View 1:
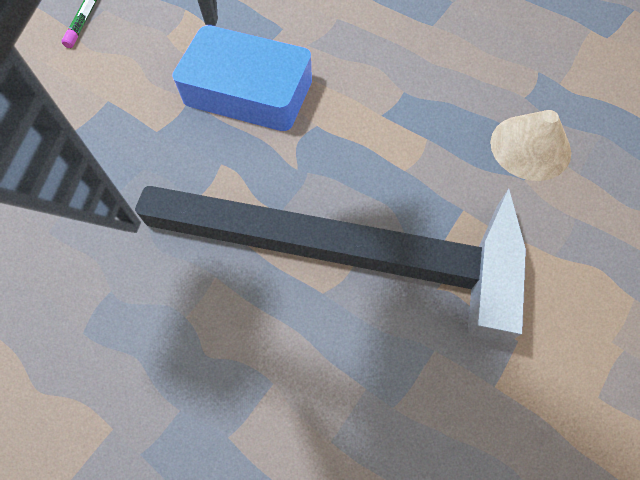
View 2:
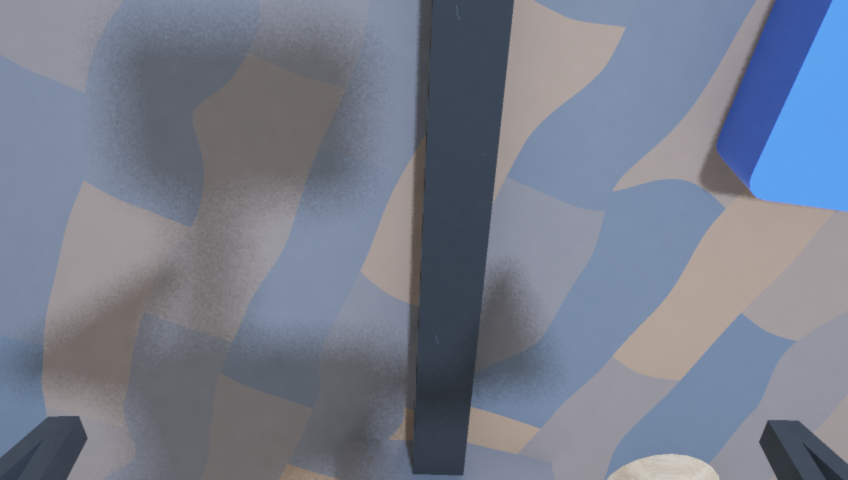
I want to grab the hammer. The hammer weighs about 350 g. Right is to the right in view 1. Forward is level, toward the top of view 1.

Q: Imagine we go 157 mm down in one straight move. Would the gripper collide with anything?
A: Yes.
